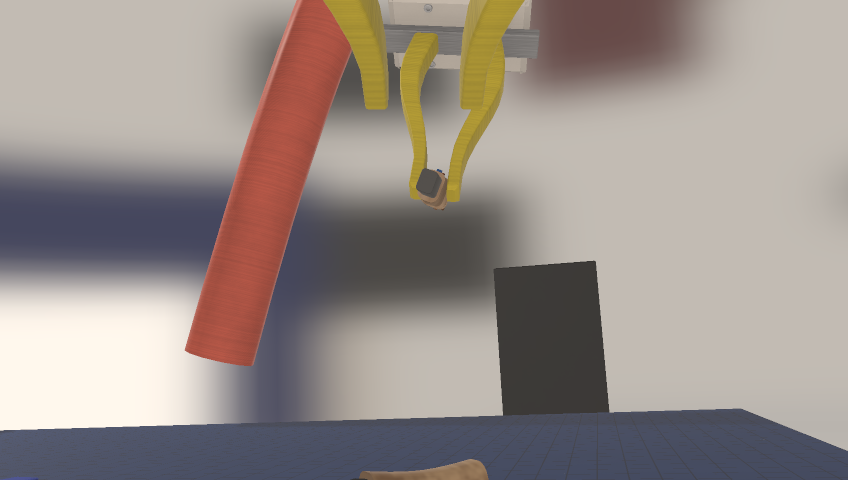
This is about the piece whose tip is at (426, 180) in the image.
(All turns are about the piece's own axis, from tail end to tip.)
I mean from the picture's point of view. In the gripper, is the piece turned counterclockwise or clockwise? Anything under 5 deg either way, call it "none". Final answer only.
Clockwise
